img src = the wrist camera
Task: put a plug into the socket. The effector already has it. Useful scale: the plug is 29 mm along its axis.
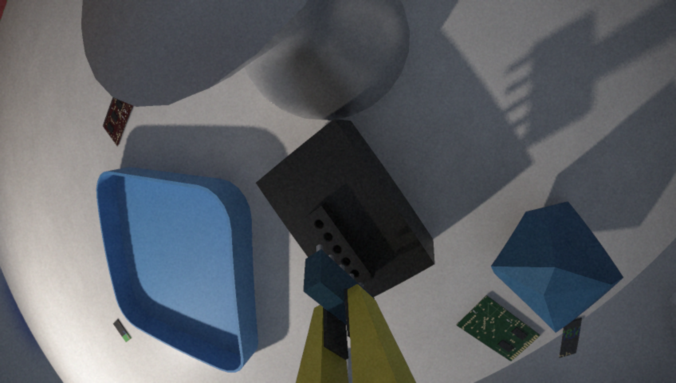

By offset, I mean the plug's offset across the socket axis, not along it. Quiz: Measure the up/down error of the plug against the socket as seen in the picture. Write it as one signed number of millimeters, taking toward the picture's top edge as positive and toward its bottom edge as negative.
-5 mm
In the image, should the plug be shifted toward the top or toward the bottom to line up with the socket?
Toward the top
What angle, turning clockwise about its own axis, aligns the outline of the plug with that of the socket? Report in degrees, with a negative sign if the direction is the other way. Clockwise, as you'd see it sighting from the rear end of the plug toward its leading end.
-1
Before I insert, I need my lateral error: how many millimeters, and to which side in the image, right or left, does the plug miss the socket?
5 mm, right
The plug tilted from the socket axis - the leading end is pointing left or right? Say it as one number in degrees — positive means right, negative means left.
-17
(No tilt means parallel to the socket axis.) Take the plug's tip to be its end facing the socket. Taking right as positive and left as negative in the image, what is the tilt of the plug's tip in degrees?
-17°
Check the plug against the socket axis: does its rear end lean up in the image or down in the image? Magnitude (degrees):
Down, 16°
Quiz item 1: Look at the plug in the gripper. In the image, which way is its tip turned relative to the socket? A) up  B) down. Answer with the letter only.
A
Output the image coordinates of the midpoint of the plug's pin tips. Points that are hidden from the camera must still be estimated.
(341, 266)
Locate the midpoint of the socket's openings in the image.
(337, 249)
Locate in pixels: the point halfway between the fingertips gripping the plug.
(344, 301)
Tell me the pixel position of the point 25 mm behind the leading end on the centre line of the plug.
(343, 305)
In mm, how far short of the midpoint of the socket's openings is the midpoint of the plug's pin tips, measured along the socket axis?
10 mm
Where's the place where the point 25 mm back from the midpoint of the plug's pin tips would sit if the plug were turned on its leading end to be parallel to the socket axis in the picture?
(325, 291)
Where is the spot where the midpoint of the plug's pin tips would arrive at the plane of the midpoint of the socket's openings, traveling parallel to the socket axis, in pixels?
(346, 258)
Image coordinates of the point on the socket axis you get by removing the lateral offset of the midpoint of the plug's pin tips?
(331, 257)
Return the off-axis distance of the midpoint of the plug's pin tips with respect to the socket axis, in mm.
7 mm
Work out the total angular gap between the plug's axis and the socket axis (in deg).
24°
